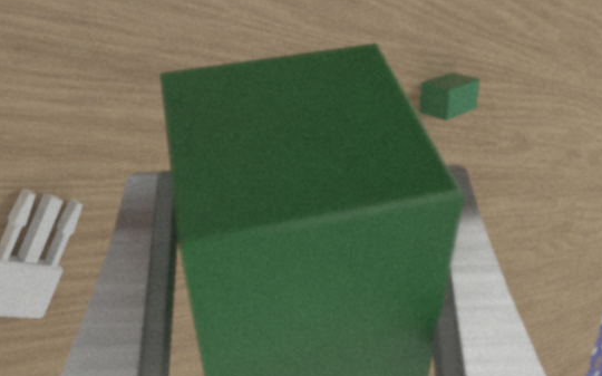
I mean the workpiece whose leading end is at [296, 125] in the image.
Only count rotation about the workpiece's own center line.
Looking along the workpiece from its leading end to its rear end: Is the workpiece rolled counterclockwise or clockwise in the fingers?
Counterclockwise

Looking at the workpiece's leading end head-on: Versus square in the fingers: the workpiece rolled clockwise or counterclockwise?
Counterclockwise

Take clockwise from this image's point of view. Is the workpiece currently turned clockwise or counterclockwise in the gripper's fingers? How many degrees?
11.9° counterclockwise
